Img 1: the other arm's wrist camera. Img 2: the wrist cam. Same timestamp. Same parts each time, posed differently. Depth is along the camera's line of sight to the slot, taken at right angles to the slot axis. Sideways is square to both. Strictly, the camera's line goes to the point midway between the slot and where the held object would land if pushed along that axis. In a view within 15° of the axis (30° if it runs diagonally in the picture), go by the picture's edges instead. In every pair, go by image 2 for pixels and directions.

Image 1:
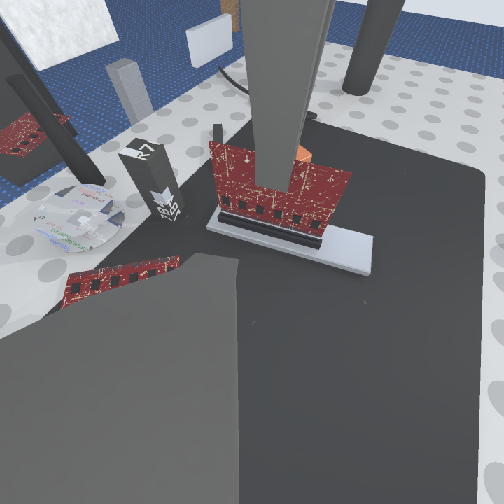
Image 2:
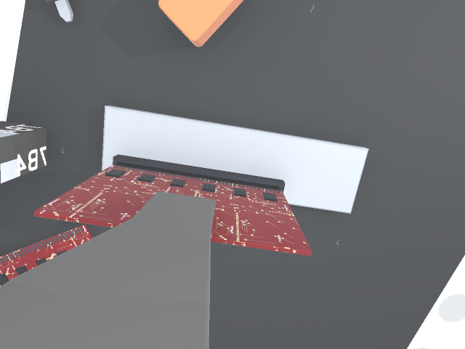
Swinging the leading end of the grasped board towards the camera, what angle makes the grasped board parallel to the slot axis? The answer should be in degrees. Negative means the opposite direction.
0

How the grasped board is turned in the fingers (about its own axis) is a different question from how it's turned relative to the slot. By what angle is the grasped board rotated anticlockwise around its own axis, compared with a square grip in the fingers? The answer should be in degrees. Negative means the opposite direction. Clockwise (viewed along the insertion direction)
0

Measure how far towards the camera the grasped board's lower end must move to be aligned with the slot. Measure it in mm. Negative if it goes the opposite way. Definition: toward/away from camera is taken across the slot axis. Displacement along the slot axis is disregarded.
0.0
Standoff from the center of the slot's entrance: 6.1 mm

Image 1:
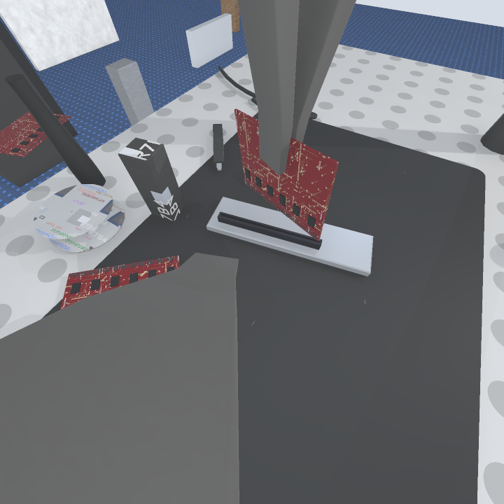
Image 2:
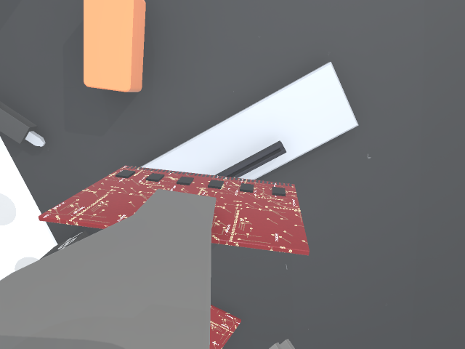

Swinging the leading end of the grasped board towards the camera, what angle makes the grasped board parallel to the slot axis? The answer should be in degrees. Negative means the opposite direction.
-4

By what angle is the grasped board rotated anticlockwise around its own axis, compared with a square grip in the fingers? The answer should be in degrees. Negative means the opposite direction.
4

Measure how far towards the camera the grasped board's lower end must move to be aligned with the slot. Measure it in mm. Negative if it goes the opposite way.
-9.3
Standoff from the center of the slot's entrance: 15.0 mm

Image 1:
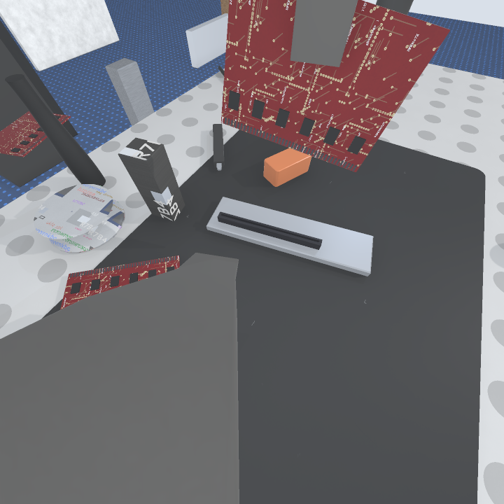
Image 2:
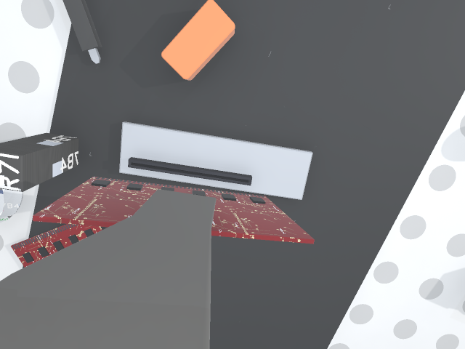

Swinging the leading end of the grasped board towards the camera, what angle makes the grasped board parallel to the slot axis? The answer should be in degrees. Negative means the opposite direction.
9

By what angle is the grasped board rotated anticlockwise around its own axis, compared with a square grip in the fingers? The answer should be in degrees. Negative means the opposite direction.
-1

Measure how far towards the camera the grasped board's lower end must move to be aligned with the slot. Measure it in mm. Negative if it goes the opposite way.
-11.1
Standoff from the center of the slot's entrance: 67.0 mm

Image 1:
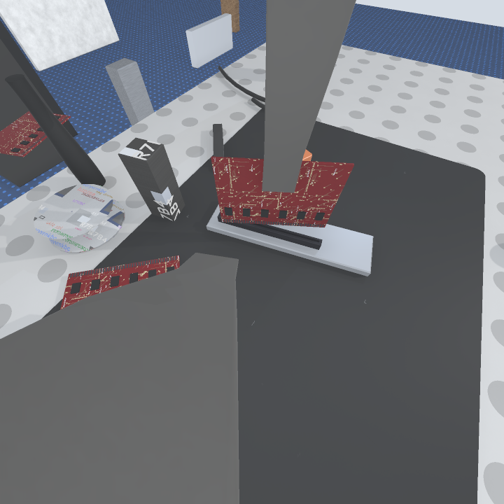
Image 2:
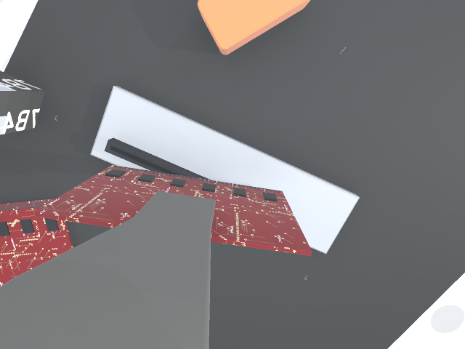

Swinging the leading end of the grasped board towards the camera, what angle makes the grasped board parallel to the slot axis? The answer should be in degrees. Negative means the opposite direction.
0

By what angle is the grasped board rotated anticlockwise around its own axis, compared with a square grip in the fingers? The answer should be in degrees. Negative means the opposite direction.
0

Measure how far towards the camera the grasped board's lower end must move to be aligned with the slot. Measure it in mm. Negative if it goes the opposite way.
-3.2
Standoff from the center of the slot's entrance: 1.9 mm

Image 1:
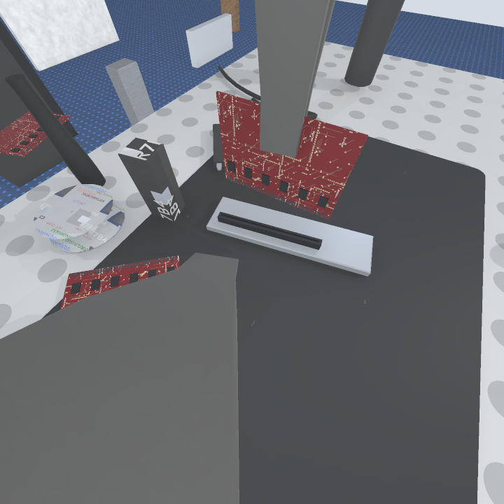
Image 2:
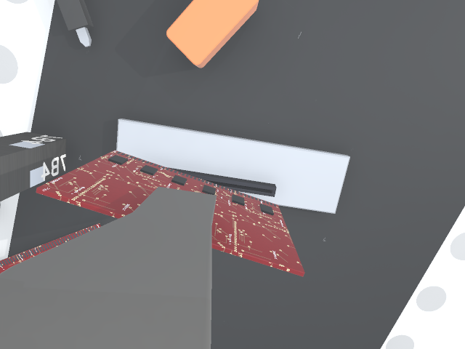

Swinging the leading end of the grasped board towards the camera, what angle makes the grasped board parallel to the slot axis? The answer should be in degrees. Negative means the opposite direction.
0

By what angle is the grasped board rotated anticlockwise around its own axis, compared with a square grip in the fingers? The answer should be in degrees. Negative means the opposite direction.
-10

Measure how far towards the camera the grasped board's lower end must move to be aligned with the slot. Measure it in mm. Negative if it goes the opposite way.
-8.3
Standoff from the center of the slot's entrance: 26.4 mm
